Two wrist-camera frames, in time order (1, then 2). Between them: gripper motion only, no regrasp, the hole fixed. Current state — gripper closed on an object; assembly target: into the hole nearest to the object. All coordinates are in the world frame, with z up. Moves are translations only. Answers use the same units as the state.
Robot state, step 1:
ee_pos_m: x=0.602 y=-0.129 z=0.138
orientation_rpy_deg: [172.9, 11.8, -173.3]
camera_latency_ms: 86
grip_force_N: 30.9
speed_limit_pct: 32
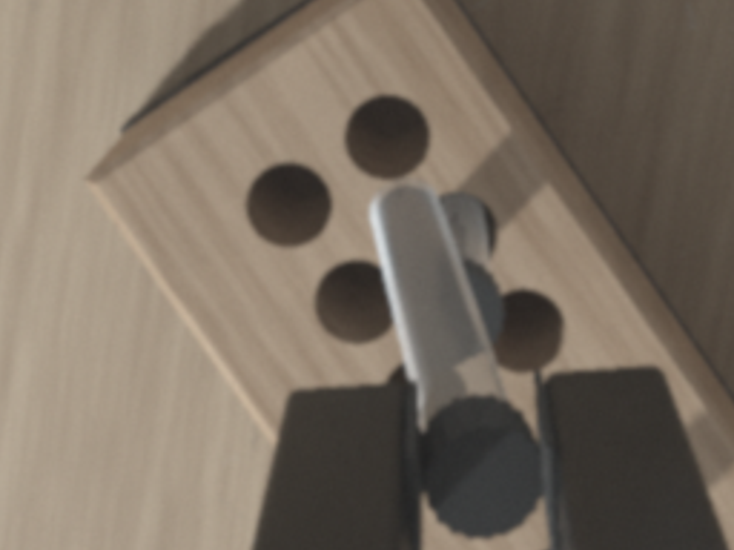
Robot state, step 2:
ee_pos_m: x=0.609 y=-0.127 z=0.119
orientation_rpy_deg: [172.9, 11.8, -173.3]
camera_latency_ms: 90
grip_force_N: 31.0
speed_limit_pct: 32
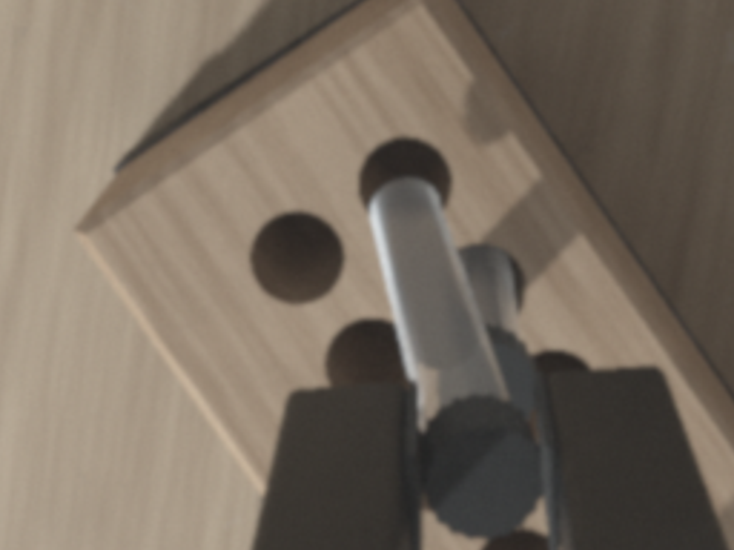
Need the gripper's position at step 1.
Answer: x=0.602 y=-0.129 z=0.138
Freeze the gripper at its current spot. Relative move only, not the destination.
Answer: x=0.000 y=0.000 z=0.000
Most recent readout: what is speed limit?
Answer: 32%
